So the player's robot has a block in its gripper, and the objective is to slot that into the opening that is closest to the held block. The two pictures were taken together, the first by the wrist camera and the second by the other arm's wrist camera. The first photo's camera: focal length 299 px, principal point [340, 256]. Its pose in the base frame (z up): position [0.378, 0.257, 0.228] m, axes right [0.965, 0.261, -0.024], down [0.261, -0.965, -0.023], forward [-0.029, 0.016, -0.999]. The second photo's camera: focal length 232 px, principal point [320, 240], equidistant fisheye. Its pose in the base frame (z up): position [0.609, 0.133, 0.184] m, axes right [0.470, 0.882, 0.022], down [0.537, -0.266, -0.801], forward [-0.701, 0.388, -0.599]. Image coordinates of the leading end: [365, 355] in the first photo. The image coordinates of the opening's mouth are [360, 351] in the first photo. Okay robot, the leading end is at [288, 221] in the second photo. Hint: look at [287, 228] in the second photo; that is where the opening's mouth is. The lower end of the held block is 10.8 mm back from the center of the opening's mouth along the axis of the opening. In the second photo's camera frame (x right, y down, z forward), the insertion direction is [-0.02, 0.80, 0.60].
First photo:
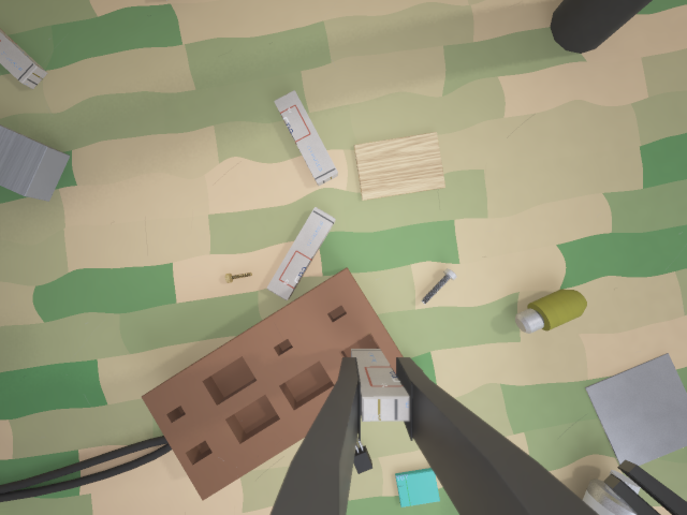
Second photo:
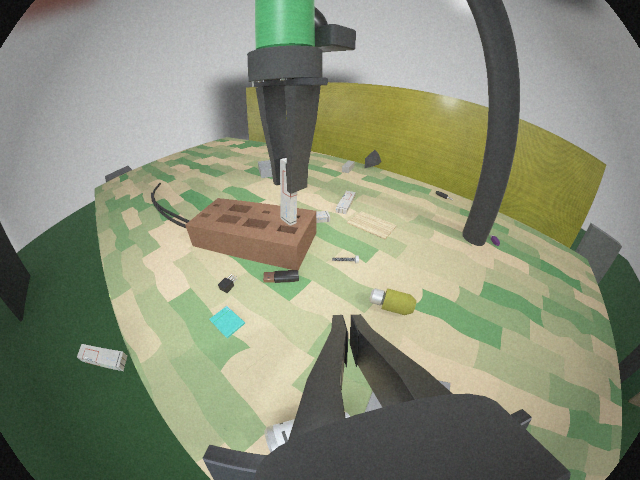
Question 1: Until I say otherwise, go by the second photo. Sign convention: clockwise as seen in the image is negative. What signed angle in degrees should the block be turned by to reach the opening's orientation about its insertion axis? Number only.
32
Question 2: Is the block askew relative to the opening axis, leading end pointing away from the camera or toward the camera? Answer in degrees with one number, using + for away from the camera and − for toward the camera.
1
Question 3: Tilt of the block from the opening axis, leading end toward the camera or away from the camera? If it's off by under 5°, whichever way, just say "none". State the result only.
none
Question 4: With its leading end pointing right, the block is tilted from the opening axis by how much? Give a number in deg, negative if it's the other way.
-3
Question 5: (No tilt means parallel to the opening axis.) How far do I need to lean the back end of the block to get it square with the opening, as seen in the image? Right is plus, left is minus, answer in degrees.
-3°
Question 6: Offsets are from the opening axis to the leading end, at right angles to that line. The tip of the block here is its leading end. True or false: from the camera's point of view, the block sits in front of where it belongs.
True
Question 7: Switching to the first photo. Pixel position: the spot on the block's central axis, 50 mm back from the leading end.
[377, 388]
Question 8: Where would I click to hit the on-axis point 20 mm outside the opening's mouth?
[362, 362]
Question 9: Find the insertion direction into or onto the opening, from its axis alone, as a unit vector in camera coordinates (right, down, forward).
[0.02, 0.02, 1.00]
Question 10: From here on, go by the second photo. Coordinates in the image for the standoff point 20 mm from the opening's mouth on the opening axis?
[286, 213]
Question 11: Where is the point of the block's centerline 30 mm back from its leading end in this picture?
[288, 197]
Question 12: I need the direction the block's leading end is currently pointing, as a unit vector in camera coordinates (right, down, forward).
[-0.08, 0.79, 0.61]
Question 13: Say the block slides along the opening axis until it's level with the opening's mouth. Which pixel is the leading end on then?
[289, 229]
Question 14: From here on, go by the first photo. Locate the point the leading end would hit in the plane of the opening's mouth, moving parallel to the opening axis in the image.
[364, 350]
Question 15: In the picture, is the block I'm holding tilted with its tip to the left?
Yes
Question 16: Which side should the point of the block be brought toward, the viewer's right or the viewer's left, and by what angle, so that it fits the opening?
The viewer's right, 3°
